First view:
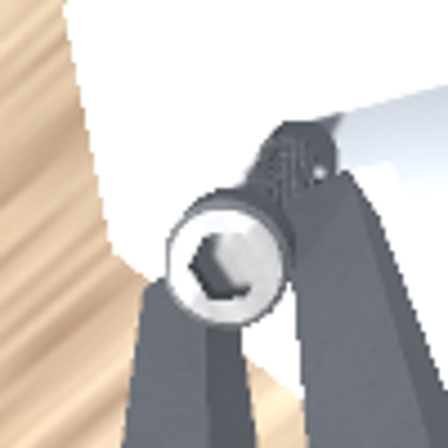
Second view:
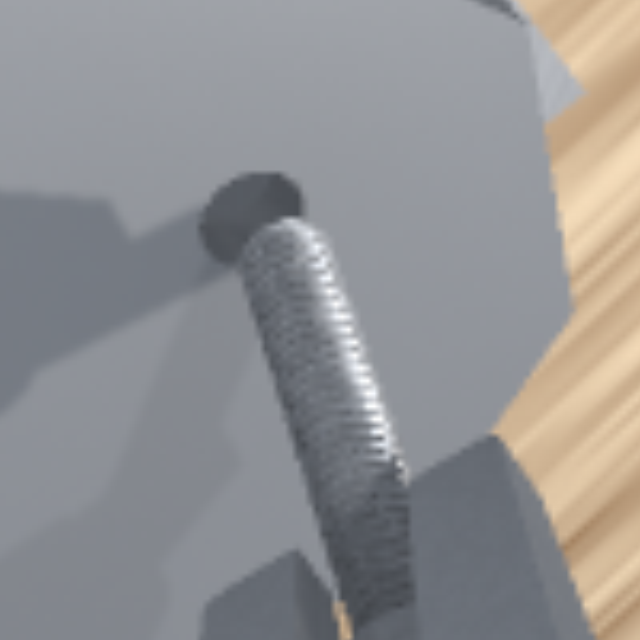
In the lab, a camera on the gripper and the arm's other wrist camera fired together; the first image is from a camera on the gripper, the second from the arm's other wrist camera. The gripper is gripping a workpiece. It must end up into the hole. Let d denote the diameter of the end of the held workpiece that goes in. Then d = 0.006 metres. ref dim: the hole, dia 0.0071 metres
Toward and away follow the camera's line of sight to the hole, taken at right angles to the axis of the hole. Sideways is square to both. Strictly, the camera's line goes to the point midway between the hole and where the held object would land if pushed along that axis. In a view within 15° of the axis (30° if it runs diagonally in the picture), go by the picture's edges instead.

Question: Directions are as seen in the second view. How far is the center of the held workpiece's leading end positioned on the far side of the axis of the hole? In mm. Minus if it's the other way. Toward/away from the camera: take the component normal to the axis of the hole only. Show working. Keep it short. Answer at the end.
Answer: The second view: tip at (283, 254), hole at (252, 219)
The first view: tip at (284, 164), hole at (301, 155)
Let g be the gap along the axis, d the offset away from the second view's camera, and s the offset to the right in the second view
s ≈ 0.5 mm
In the second view it looks 2.8 mm out along the axis: 0.63 g + 0.78 d = 2.8
In the first view it looks -0.6 mm across the axis (right is positive): -0.92 d - 0.4 s = -0.6
Solving: g = 3.9 mm, d = 0.4 mm
Final answer: 0.4
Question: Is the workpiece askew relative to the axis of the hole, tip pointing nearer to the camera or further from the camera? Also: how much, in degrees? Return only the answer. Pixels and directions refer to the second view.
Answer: Nearer, 1°
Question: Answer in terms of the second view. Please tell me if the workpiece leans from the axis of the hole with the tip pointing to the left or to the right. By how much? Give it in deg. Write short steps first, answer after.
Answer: Tip at (283, 254)
30 mm back along its center line: (403, 614)
If it were straight, that would be at (478, 562)
The difference has a component of 91.0 px to the left
At about 18.81 px/mm, that's 91.0 / 18.81 = 4.8 mm
Its back end leans asin(4.8 / 30) = 9° that way, so its tip points to the right
Final answer: Right, 9°
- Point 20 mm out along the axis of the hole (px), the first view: (244, 219)
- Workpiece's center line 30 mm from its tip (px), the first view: (241, 238)
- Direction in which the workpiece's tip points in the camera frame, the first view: [0.18, 0.00, 0.98]
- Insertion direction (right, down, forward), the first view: [0.31, -0.09, 0.95]
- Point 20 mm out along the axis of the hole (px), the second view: (370, 407)
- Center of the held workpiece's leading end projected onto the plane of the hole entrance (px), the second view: (261, 219)
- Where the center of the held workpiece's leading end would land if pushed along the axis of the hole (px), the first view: (294, 153)
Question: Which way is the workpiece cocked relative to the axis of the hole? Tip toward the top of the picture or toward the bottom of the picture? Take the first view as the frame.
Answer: Down
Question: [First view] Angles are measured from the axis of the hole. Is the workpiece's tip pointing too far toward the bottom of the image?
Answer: Yes
